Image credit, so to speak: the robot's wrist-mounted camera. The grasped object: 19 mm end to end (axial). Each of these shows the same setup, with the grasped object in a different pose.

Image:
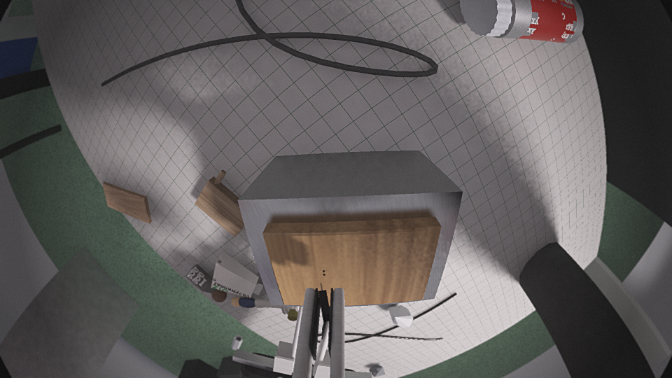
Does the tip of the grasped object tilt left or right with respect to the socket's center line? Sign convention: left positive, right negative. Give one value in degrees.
11
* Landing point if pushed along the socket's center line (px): (322, 271)

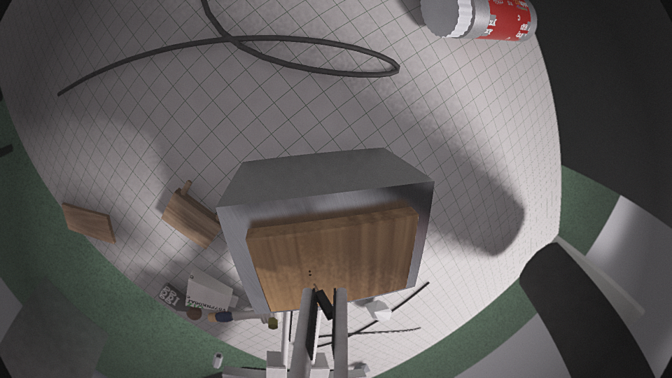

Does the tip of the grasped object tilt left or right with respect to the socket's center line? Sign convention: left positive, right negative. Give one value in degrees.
14
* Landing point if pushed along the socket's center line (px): (312, 273)

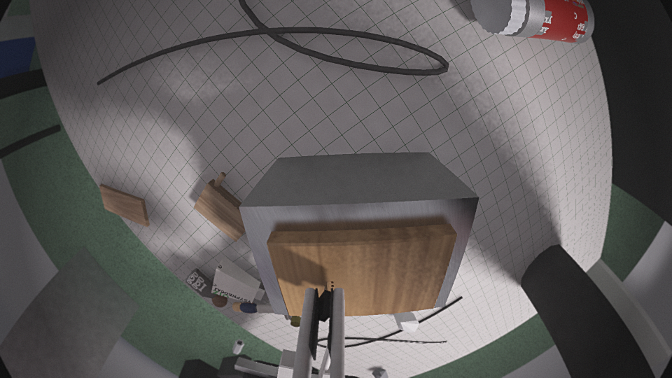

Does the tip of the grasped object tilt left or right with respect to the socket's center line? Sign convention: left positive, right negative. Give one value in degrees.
0
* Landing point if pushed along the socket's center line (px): (326, 284)

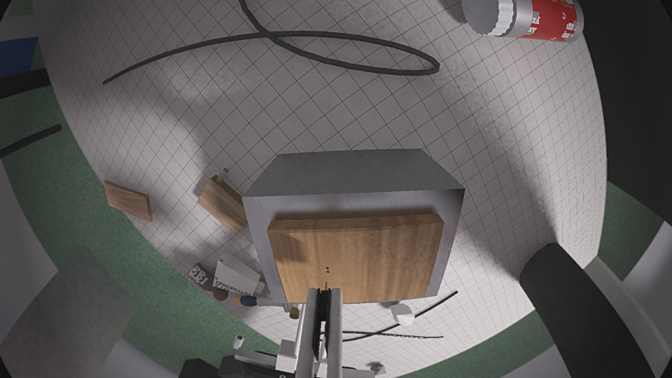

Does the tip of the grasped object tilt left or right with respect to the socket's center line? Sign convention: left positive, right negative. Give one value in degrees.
0
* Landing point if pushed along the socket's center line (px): (327, 270)

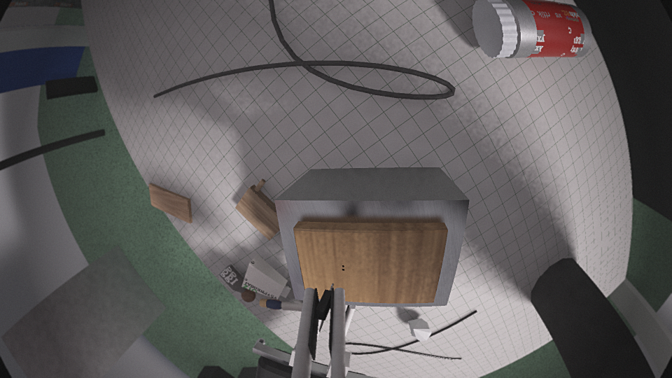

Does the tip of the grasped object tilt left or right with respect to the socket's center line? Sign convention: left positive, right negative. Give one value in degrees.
-4
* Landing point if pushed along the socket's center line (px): (341, 257)

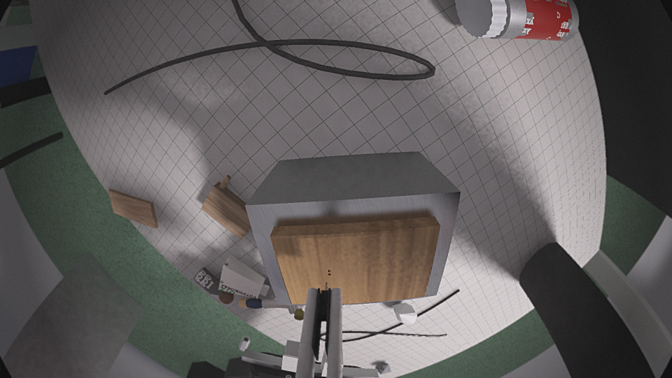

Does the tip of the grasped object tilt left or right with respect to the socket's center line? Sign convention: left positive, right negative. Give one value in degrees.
0
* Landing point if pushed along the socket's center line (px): (327, 266)

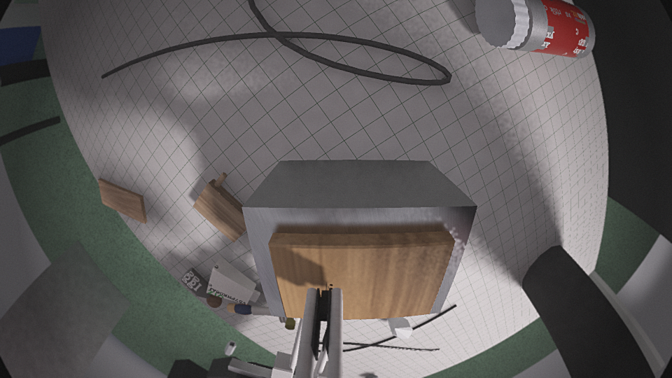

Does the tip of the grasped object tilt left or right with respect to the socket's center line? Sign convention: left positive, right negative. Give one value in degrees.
-3
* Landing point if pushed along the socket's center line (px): (327, 284)

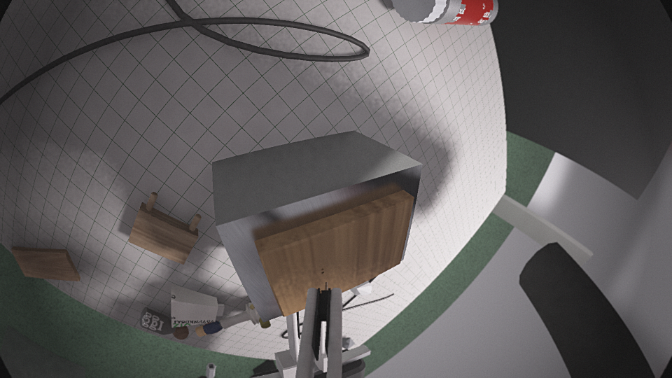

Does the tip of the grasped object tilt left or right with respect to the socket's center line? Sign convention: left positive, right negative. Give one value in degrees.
-26
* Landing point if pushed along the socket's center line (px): (318, 272)
